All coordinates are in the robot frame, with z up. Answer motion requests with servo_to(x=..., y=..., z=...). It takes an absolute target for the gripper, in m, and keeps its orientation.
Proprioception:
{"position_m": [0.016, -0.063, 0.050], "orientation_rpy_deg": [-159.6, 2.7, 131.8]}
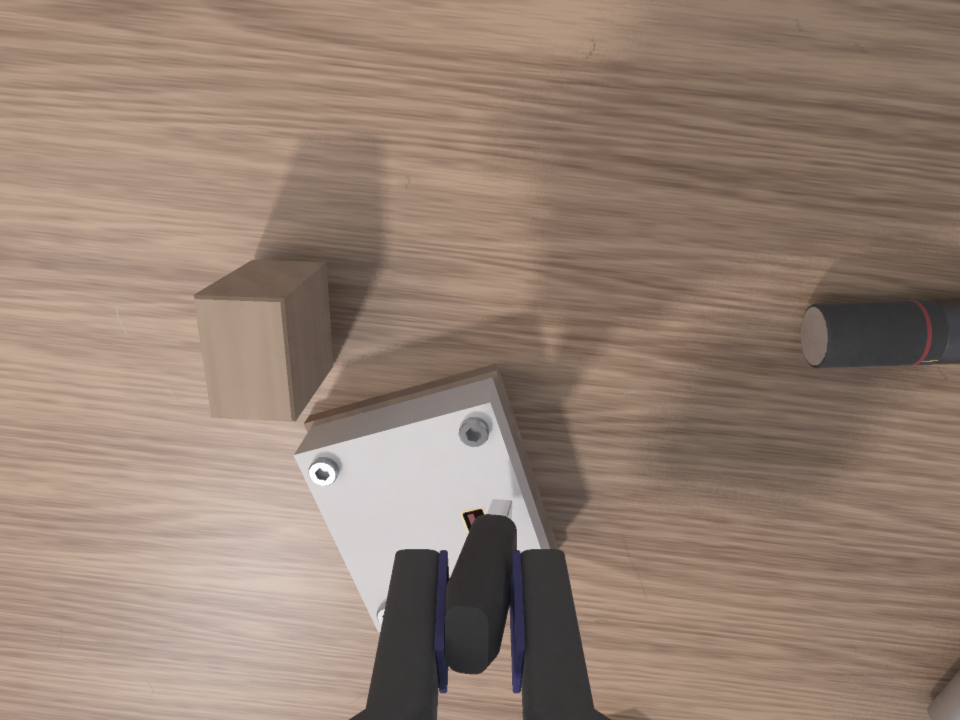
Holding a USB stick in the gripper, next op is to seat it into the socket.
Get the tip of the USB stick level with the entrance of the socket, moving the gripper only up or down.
servo_to(x=0.016, y=-0.063, z=0.042)
